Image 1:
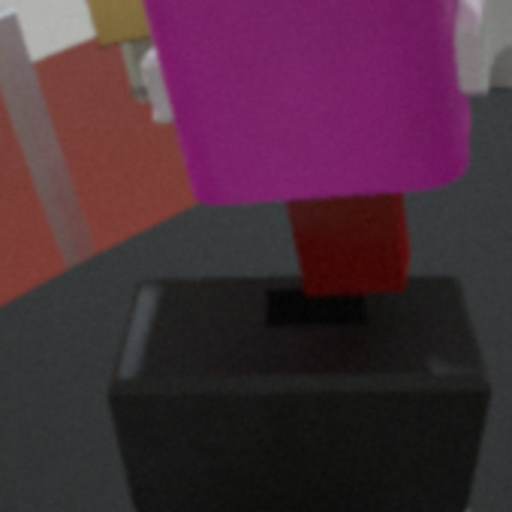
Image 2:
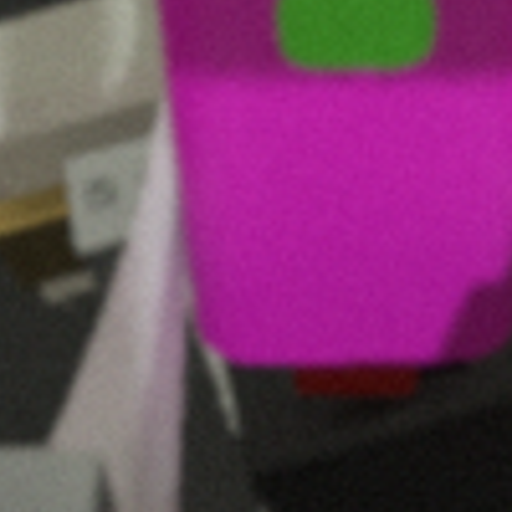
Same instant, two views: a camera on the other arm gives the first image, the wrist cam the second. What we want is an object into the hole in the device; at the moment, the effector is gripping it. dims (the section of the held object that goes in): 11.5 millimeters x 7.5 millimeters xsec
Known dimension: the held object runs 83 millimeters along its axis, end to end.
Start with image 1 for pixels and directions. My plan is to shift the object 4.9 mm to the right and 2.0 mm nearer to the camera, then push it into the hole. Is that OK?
No. That move goes the wrong way. Swing the object's back end 10° to the right, pivoting on its tip. Turn it 12° anticlockwise, as seen from its back end. Shift the object 4.9 mm to the left and 2.0 mm nearer to the camera. Then slide it straight in.

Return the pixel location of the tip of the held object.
(359, 276)

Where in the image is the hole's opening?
(316, 306)

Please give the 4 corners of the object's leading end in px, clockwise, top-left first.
(319, 263), (408, 259), (402, 291), (308, 295)

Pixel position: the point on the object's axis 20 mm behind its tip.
(331, 116)

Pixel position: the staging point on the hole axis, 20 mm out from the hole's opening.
(316, 148)

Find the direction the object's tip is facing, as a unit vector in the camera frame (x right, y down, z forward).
[0.18, 0.74, 0.65]

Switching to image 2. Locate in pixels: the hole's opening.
(404, 355)

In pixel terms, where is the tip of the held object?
(355, 365)

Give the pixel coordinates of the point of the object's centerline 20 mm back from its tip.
(353, 228)

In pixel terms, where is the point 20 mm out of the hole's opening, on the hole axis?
(370, 224)

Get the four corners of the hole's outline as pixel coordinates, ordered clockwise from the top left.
(340, 344), (449, 311), (470, 366), (357, 401)

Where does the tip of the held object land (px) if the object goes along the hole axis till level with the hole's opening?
(360, 382)

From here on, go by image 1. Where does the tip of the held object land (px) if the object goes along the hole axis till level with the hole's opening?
(358, 297)
